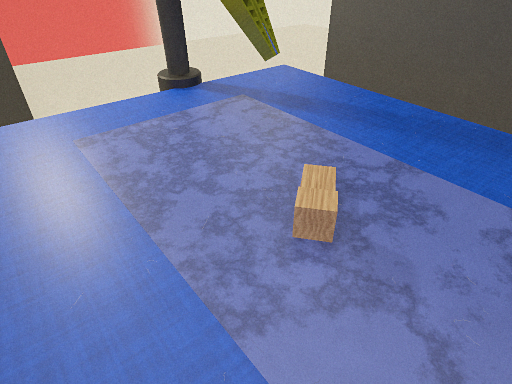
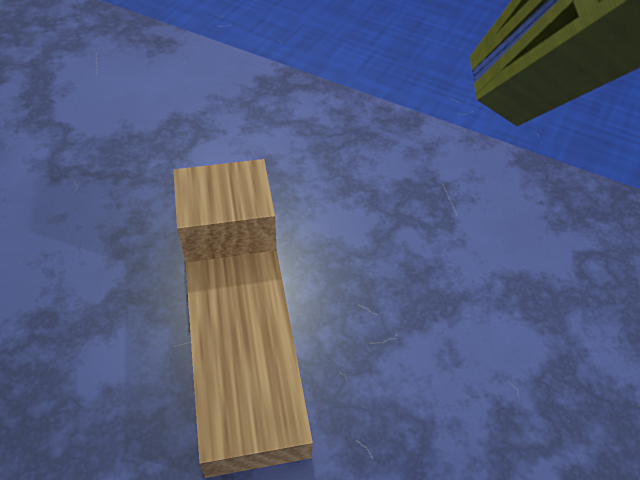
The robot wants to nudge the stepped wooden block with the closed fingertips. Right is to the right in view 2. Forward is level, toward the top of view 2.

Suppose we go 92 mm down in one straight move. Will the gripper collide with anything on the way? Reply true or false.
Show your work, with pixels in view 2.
Path of the gripper's tip: [492, 90] to [419, 327]
Height above the table: 137 mm to 45 mm
Nothing is in the way.
Answer: false
